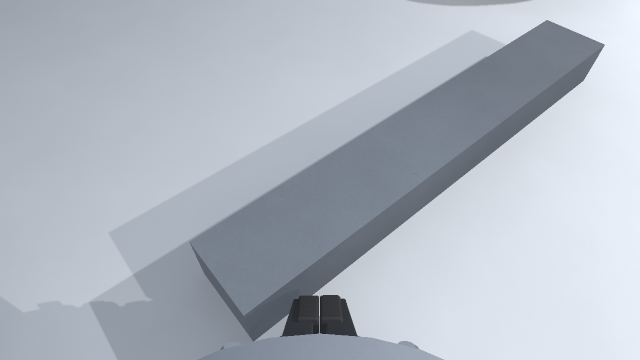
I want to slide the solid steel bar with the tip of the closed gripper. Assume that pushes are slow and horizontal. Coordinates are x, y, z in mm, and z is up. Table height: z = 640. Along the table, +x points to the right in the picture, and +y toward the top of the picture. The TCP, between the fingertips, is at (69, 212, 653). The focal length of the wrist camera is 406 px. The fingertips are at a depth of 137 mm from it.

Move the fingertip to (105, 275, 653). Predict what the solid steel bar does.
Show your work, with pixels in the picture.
The push goes from (319, 321) to (402, 178).
In the picture, it goes mostly up.
The center of mass is at (436, 140).
The push's line passes left of the center of mass.
Pushing up, left of the center of mass, turns it clockwise.
Answer: It slides, and turns clockwise by about 10° (seen from above).

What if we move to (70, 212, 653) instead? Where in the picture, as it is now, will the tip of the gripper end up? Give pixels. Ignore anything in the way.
(323, 321)

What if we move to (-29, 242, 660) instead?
(56, 235)
